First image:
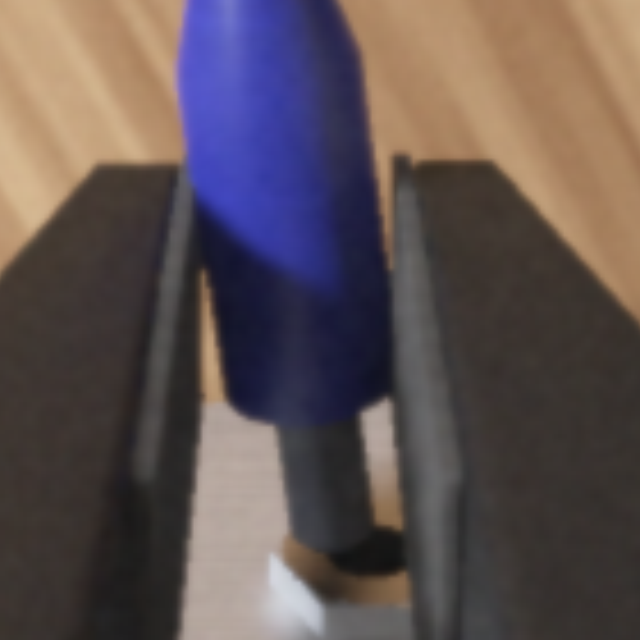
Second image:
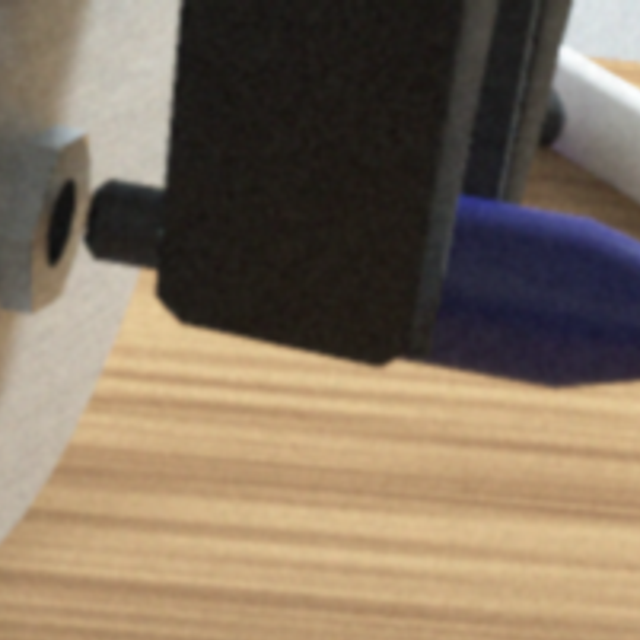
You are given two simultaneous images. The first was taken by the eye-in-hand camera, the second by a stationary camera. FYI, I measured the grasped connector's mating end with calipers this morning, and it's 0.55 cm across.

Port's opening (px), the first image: [371, 551]
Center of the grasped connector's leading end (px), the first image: [334, 535]
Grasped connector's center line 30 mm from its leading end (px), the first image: [272, 91]
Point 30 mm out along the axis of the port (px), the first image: [375, 106]
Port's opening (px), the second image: [60, 222]
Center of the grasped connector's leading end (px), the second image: [90, 216]
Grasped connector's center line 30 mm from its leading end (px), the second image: [545, 299]
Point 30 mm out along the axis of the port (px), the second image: [506, 316]
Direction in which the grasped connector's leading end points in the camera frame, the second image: [-0.94, -0.21, 0.26]
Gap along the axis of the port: 1 mm
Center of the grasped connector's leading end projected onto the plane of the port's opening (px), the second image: [72, 213]
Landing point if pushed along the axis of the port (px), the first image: [333, 553]

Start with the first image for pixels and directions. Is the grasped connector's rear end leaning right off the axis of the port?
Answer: No

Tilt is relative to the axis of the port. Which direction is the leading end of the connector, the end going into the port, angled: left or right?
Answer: right

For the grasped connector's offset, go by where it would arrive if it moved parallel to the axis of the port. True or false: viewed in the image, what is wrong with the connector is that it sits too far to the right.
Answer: False

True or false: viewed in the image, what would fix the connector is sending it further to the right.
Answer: True

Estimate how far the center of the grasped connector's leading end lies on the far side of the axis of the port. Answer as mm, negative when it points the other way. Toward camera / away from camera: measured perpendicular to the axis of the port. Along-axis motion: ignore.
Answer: 0

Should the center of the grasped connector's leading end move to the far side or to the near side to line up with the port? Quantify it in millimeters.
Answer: 0 mm
